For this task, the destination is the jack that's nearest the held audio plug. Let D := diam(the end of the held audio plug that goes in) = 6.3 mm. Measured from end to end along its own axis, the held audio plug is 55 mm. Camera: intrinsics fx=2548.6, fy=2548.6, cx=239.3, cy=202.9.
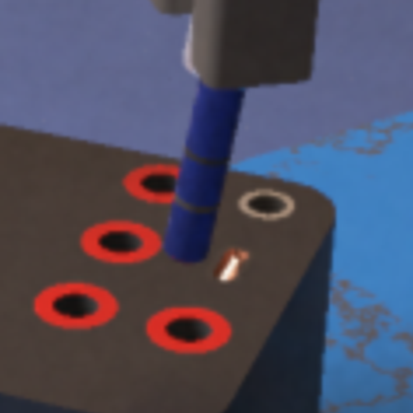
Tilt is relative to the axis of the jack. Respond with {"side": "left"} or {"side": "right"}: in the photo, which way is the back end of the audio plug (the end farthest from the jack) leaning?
{"side": "right"}

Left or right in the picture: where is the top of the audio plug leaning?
Right

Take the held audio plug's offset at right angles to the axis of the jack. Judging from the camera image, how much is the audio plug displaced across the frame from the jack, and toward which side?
1 mm toward the left
